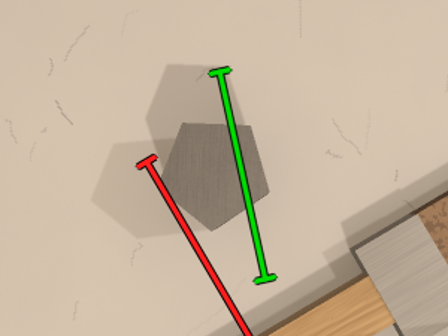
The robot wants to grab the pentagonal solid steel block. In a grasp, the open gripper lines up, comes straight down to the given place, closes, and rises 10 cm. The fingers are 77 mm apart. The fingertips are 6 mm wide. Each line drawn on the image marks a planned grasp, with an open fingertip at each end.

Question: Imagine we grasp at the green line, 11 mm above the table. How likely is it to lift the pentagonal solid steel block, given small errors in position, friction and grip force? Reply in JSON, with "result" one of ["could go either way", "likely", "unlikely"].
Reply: {"result": "likely"}
